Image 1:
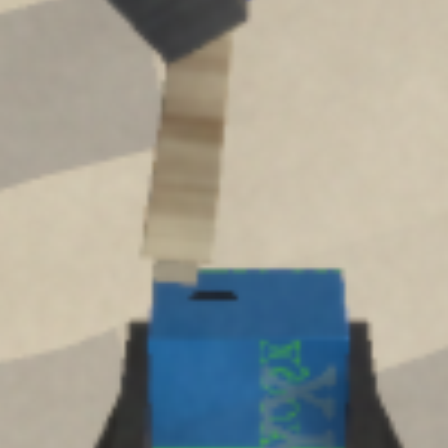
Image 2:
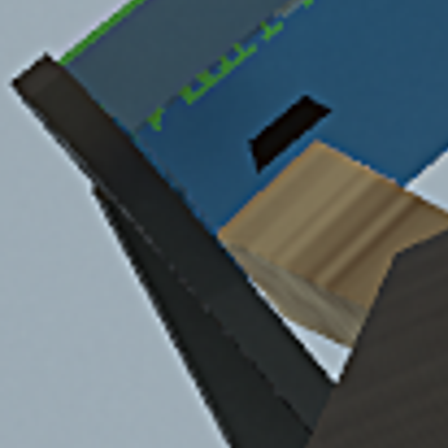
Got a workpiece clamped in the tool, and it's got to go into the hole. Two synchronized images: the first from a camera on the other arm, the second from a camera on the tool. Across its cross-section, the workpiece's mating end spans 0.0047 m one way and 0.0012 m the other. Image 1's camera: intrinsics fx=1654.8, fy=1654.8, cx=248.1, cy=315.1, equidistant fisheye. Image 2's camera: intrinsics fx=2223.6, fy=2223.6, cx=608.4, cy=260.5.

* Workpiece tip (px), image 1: [174, 279]
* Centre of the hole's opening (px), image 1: [213, 296]
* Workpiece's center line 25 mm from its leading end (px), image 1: [198, 68]
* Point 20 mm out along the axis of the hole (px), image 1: [211, 130]
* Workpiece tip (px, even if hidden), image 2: [263, 211]
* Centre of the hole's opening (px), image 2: [286, 130]
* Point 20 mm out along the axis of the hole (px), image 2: [432, 237]
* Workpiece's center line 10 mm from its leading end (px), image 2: [349, 255]
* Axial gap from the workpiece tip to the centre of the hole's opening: 3.1 mm
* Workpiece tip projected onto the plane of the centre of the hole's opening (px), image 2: [244, 195]
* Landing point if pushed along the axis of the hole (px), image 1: [175, 303]
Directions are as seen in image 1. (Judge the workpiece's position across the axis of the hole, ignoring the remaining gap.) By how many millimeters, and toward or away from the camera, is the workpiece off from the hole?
1.2 mm toward the camera.
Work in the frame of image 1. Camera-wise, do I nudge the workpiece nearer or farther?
farther
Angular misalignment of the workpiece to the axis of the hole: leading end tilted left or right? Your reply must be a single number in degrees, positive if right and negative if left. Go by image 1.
-7
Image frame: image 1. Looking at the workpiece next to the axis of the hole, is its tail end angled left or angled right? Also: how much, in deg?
Right, 7 deg
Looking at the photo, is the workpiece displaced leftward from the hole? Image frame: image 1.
Yes
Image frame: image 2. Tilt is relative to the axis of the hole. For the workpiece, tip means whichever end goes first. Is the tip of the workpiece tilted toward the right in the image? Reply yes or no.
no
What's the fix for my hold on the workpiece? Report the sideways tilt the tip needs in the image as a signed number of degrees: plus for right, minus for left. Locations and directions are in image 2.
6°
